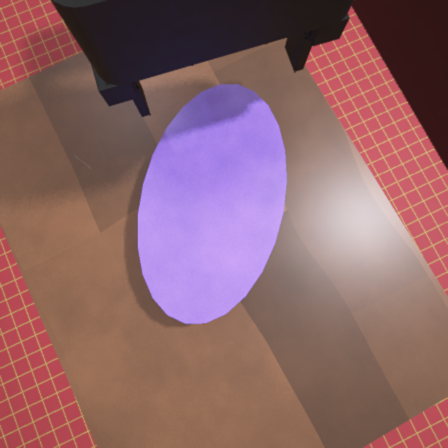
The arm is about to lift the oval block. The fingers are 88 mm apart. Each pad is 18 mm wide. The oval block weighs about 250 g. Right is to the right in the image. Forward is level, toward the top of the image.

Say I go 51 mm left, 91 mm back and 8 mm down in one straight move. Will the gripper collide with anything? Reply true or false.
false
